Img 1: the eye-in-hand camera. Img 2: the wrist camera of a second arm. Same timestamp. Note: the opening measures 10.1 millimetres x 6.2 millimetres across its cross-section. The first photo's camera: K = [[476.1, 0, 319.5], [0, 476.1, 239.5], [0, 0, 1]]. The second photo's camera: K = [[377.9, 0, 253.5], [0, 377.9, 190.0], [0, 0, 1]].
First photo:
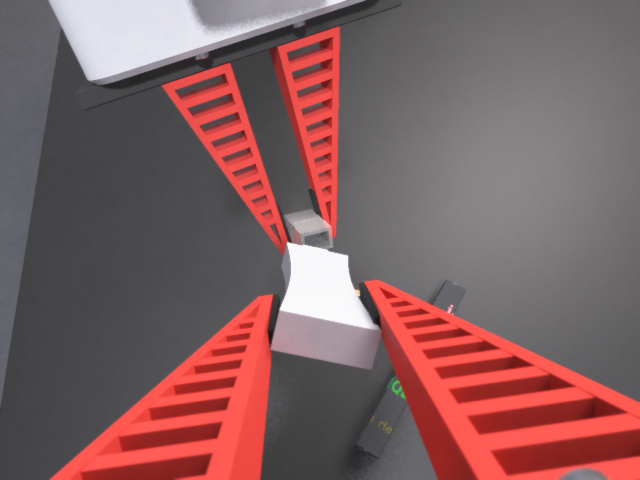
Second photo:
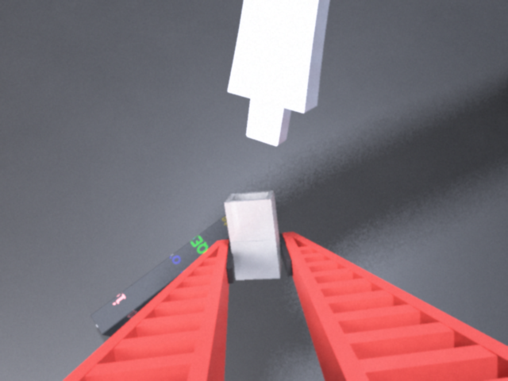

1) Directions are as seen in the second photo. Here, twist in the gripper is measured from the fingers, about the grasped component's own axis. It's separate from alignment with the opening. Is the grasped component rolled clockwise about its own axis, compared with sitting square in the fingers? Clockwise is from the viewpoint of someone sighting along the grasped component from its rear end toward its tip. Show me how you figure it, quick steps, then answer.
Across its tip, its midline runs from [252, 134] to [280, 143]
Square in the fingers, that would run from [250, 135] to [282, 141]
So it's rolled about 21° clockwise
Final answer: yes
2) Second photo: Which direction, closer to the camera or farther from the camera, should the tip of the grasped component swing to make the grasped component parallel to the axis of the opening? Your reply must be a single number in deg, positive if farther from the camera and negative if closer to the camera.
-15
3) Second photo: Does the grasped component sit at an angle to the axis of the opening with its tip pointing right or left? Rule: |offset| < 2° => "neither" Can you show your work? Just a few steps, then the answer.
Tip at [266, 138]
30 mm back along its center line: [284, 15]
If it were straight, that would be at [252, 17]
The difference has a component of 30.0 px right
At about 4.24 px/mm, that's 30.0 / 4.24 = 7.1 mm
Its rear end leans asin(7.1 / 30) = 14° that way, so its tip points left
Final answer: left
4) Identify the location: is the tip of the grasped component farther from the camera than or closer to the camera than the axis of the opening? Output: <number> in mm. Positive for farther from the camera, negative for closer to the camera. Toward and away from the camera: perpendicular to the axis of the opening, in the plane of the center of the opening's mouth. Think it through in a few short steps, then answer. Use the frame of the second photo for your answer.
The second photo: tip at [266, 138], opening at [249, 196]
The first photo: tip at [313, 254], opening at [317, 240]
Let g be the gap along the axis, d the offset away from the second photo's camera, and s the offset to the right in the second photo
s ≈ 6.4 mm
In the second photo it looks 14.7 mm out along the axis: 0.96 g + 0.26 d - 0.01 s = 14.7
In the first photo it looks 2.6 mm out along the axis: 0.49 g + 0.79 d - 0.36 s = 2.6
Solving: g = 16.5 mm, d = -4.0 mm
Final answer: -4.0
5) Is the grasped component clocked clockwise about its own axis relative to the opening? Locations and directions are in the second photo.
yes
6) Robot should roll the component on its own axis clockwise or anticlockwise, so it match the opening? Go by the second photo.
anticlockwise
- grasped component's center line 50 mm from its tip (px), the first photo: [319, 297]
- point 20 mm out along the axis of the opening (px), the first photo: [335, 260]
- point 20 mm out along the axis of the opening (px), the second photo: [240, 126]
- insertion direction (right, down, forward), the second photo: [0.12, 0.96, 0.25]
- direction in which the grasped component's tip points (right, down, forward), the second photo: [-0.12, 0.87, 0.49]
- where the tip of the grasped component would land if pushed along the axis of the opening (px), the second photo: [273, 197]
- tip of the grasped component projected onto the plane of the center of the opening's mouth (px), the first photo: [299, 238]
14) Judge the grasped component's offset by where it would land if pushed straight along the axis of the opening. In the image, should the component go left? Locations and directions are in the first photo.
No
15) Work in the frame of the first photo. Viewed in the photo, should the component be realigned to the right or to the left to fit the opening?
Right
